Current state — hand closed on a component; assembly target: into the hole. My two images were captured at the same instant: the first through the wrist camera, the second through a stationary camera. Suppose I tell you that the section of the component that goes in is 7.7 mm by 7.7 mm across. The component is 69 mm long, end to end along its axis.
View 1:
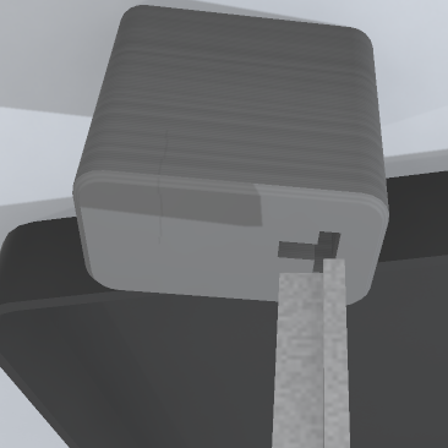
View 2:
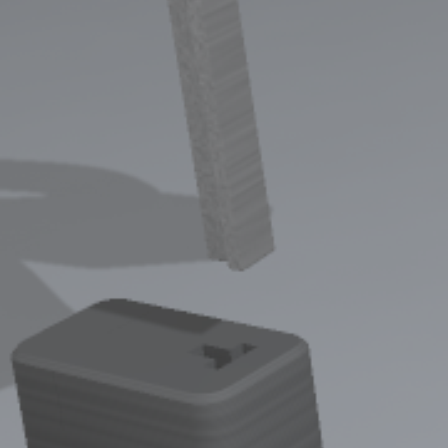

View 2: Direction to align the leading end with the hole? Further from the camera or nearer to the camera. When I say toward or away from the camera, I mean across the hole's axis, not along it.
Nearer
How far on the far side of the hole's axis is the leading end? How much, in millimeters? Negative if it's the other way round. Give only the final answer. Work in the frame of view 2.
5
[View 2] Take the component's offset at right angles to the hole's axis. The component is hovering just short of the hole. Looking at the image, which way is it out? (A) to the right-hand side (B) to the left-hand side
A
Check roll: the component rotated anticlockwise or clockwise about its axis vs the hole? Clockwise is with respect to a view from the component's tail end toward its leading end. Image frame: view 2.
Anticlockwise
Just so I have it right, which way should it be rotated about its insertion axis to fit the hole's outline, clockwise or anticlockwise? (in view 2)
Clockwise
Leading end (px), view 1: [311, 278]
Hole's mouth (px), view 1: [307, 251]
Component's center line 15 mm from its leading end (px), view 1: [310, 380]
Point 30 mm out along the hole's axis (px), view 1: [307, 441]
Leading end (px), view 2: [237, 259]
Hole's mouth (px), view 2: [216, 353]
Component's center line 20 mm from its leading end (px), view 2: [216, 124]
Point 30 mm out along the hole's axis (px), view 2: [185, 149]
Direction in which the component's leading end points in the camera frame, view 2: [0.11, 0.95, 0.29]
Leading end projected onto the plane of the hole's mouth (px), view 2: [247, 333]
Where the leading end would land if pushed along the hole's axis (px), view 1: [311, 214]
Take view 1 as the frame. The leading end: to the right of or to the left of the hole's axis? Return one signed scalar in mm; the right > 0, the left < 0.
1
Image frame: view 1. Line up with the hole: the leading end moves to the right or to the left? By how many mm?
1 mm left
